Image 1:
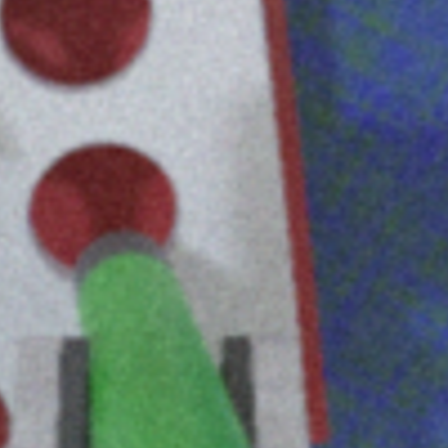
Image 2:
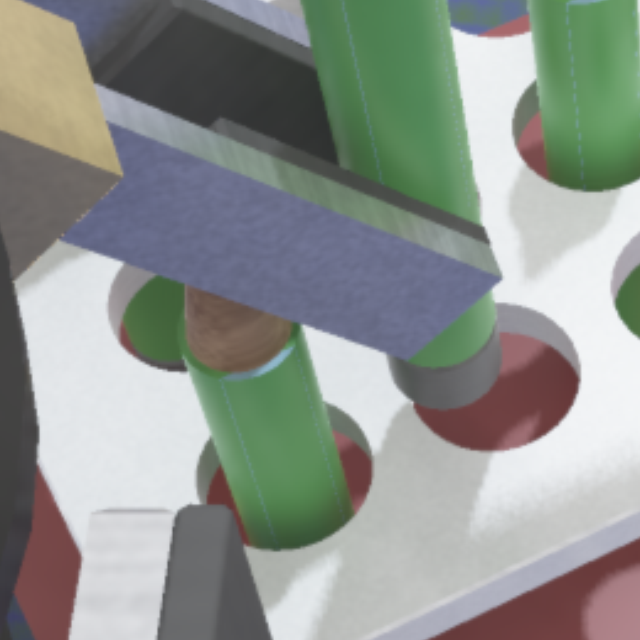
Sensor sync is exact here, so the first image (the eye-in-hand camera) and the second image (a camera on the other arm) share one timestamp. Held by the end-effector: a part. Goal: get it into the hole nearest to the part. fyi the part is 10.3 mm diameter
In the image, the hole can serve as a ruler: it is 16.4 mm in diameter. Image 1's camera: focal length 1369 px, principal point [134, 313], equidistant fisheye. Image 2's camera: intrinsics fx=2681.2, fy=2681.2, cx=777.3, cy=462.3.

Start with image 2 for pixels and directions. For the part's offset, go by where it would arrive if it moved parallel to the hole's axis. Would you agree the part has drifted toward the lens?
Yes
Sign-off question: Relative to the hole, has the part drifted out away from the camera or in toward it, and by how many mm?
In toward the camera, 2.4 mm
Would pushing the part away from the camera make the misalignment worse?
No
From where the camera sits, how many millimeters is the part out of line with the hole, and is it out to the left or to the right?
4.1 mm, to the left
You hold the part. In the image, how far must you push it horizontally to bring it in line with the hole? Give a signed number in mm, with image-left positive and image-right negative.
-4.1 mm
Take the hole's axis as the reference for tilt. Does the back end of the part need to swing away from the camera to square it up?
Yes
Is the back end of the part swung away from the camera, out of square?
No
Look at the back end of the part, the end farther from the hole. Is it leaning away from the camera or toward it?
Toward it
